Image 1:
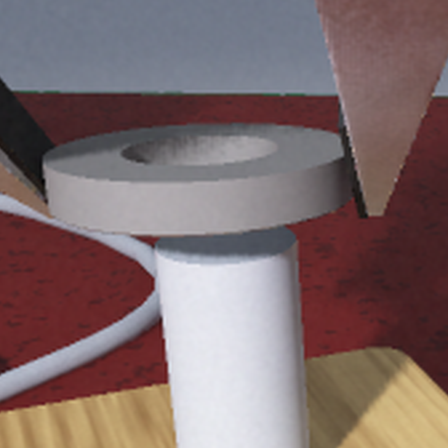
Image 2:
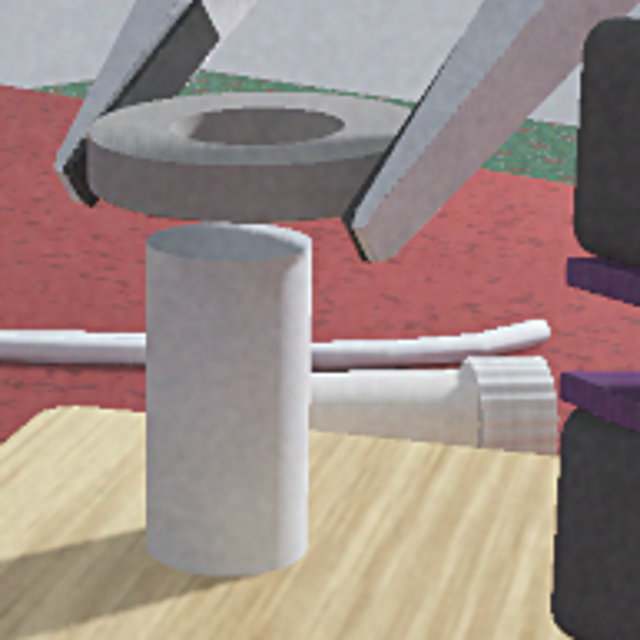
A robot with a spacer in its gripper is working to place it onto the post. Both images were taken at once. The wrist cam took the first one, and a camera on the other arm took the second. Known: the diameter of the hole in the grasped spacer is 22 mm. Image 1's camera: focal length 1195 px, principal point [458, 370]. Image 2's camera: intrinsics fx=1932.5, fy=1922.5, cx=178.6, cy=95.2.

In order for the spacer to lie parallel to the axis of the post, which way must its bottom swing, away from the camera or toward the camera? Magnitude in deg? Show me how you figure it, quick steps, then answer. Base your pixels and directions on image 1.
If it were straight, the spacer would be seen about 74° from end-on
It's seen about 77° from end-on
Its back end leans 77 - 74 = 3° away from the camera, so its bottom points toward the camera
So: 3° away
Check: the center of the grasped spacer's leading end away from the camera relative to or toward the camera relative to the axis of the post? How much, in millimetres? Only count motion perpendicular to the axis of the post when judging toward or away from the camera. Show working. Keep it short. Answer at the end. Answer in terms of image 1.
Image 1: bottom at [204, 198], post at [226, 241]
Image 2: bottom at [258, 179], post at [229, 241]
Let g be the gap along the axis, d the offset away from image 1's camera, and s the offset to the right in image 1
s ≈ -2.5 mm
In image 1 it looks 6.4 mm out along the axis: 0.95 g + 0.31 d = 6.4
In image 2 it looks 7.8 mm out along the axis: 0.97 g - 0.21 d + 0.11 s = 7.8
Solving: g = 7.7 mm, d = -2.9 mm
So: 2.9 mm toward
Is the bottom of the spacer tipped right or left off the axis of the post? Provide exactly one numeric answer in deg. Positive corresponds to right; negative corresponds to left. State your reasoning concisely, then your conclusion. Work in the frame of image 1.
Bottom at [204, 198]
10 mm back along its center line: [198, 128]
If it were straight, that would be at [198, 129]
The difference has a component of 0.6 px right
At about 7.26 px/mm, that's 0.6 / 7.26 = 0.1 mm
Its back end leans asin(0.1 / 10) = 1° that way, so its bottom points left
So: -1
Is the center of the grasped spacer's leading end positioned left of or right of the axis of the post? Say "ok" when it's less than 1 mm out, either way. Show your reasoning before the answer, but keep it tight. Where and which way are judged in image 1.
Bottom at [204, 198], post at [226, 241]
Gap along the axis ≈ 7.7 mm
Pushed straight on, it lands at [209, 249]
Its miss has a component of 17.0 px left
Scale that way ≈ 6.89 px/mm
Offset = 17.0 / 6.89 = 2.5 mm
So: left
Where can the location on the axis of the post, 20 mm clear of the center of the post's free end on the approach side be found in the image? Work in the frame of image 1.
[214, 107]
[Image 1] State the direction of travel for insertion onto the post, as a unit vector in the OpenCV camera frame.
[0.00, 0.91, 0.42]
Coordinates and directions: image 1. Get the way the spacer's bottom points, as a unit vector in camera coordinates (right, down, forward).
[0.01, 0.93, 0.37]
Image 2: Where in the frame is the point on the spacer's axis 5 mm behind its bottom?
[257, 141]
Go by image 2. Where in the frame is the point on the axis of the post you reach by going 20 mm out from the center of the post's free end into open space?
[231, 85]
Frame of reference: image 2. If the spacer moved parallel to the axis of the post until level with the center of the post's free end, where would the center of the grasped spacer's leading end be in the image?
[257, 238]
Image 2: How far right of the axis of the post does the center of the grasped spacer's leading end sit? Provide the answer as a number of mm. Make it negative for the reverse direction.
3.6
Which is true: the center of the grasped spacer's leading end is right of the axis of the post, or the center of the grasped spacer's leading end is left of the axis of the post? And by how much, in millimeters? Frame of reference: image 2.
3.6 mm right
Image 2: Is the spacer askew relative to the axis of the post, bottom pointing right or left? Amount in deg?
2° right
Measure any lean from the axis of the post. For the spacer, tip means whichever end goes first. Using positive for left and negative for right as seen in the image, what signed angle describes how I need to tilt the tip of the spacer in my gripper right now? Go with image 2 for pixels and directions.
2°
